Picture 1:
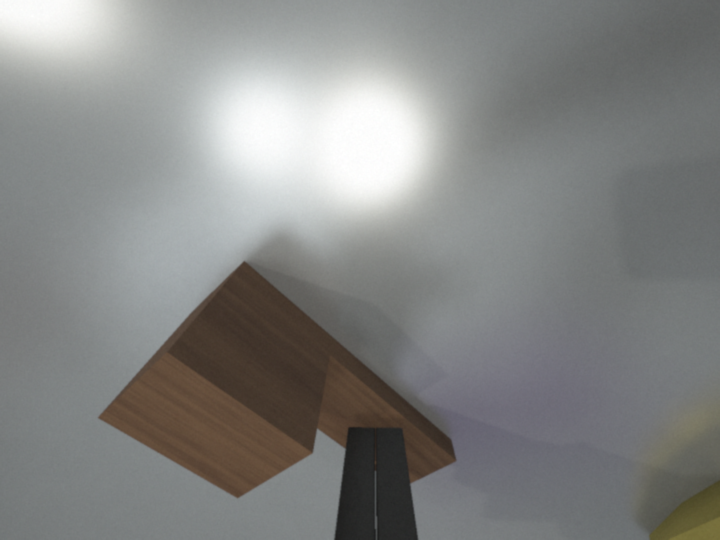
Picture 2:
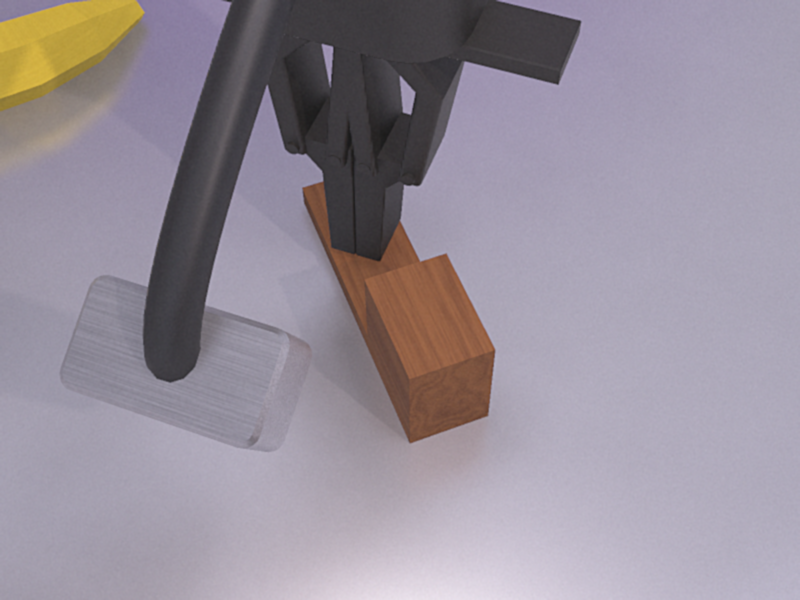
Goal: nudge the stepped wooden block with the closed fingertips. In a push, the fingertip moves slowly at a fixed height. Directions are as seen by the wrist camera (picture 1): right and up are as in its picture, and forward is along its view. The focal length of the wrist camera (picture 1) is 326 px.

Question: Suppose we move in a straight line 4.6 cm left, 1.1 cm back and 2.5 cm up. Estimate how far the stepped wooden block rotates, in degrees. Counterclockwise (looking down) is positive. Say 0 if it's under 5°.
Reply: -29

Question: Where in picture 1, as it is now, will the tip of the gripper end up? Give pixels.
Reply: (237, 388)

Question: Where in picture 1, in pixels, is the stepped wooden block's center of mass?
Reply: (284, 385)

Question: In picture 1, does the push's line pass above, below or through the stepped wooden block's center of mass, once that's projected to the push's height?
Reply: Below it

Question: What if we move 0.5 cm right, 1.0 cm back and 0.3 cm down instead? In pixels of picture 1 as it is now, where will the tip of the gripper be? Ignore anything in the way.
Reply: (392, 473)

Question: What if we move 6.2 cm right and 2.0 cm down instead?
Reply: (544, 502)

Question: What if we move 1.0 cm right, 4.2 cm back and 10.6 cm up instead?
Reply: (423, 94)
